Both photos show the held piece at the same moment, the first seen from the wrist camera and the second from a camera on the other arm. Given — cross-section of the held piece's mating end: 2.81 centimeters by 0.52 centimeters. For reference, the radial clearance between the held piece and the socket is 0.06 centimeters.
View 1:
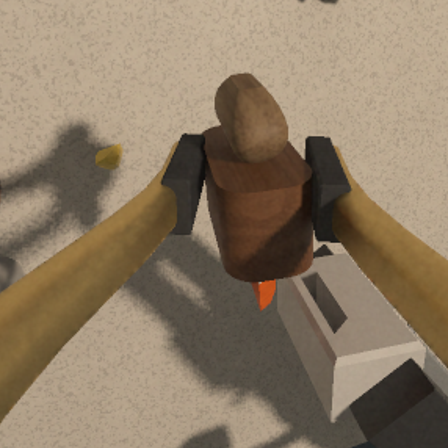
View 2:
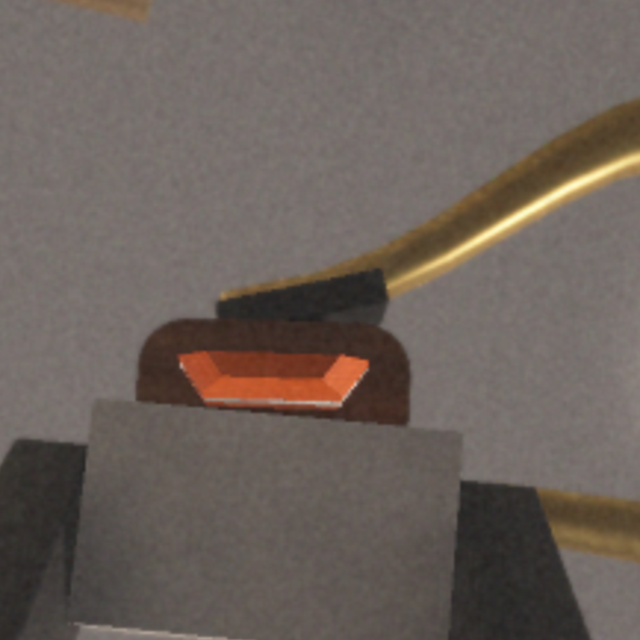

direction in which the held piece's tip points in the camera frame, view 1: [0.10, 0.93, 0.35]
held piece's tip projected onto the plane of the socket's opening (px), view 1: [258, 308]
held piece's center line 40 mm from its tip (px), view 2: [272, 411]
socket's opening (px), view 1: [321, 295]
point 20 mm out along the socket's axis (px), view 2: [252, 518]
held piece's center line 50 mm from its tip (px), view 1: [248, 129]
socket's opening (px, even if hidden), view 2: [251, 500]
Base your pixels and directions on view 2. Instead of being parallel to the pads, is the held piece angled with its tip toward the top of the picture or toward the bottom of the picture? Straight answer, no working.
down
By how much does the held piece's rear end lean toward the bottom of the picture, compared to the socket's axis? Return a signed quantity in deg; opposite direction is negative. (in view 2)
-2
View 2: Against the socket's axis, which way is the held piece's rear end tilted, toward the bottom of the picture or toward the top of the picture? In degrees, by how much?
up, 2 degrees
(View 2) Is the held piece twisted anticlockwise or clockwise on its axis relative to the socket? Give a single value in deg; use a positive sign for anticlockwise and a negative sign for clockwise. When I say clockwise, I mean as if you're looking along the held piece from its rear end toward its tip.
-3
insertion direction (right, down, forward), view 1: [0.06, 0.94, 0.34]
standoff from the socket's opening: 8 mm
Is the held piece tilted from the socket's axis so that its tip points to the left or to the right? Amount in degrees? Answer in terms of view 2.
0 degrees
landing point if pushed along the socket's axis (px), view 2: [273, 350]
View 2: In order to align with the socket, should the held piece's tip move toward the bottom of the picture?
yes
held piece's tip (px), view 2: [272, 365]
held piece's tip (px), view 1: [258, 286]
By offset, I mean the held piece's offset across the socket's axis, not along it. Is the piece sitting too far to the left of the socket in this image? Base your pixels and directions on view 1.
Yes
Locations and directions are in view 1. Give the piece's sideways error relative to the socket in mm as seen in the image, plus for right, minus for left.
-19 mm
